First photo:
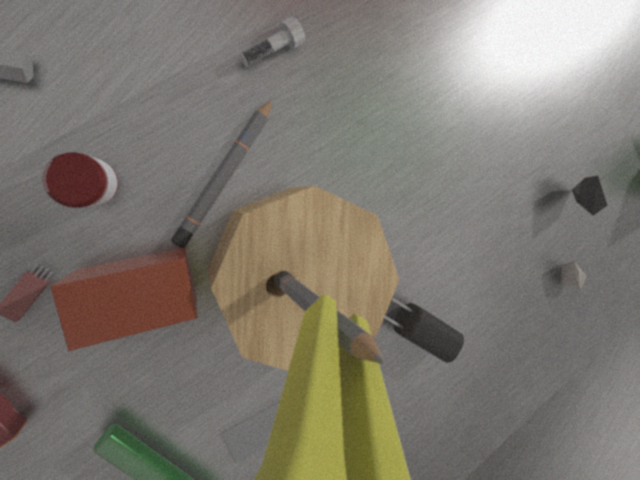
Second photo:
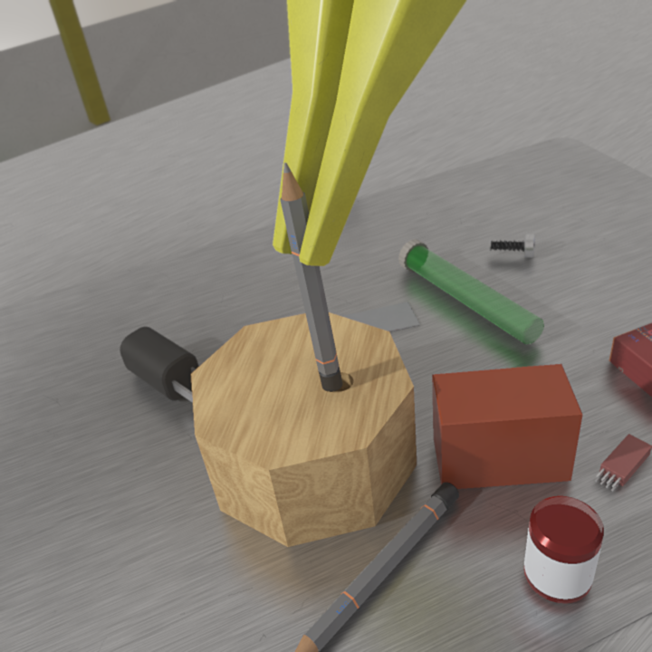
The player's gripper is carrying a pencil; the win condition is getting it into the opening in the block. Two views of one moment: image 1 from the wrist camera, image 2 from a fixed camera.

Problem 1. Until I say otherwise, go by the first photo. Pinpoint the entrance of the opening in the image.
[277, 285]

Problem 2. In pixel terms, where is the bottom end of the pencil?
[282, 278]

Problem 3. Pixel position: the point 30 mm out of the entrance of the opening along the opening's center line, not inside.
[291, 300]

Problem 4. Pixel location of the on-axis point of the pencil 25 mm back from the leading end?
[297, 291]

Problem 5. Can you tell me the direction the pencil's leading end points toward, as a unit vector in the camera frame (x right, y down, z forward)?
[-0.37, -0.12, 0.92]

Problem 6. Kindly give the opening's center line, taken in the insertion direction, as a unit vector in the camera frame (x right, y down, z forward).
[-0.32, -0.09, 0.94]

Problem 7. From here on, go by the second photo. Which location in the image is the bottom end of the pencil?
[332, 386]

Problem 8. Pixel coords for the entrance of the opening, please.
[339, 381]

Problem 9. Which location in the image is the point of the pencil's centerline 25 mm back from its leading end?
[322, 340]

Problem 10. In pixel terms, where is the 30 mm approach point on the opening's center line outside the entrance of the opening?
[332, 328]

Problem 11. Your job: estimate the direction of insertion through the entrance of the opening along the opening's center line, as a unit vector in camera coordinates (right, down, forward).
[0.11, 0.78, 0.62]

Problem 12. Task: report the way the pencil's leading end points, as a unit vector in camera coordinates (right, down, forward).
[0.16, 0.80, 0.58]

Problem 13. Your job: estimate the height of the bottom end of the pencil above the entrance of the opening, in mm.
0 mm

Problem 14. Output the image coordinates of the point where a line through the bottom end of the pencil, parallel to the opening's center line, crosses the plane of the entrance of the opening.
[332, 387]

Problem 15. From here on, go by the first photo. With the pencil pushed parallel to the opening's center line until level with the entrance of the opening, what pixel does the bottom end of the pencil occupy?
[282, 278]

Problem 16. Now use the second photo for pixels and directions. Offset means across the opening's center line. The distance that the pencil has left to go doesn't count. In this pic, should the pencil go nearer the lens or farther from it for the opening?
Farther

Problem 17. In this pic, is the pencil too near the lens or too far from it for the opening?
Too near

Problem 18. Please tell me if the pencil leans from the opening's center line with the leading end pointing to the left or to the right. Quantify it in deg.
right, 3°

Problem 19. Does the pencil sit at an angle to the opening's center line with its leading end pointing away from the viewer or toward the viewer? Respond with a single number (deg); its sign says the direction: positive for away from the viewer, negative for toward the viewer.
-2

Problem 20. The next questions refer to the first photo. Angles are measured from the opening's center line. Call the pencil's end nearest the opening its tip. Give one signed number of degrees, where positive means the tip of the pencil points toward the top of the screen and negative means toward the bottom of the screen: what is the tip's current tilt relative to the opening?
2
